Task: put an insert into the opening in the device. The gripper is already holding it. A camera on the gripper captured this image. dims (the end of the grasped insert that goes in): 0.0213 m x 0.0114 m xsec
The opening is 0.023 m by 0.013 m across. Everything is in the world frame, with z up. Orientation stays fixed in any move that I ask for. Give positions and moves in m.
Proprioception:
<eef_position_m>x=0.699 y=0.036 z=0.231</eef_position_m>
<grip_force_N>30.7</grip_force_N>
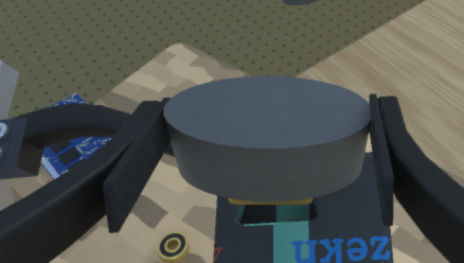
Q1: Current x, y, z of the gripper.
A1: x=0.699 y=0.036 z=0.231
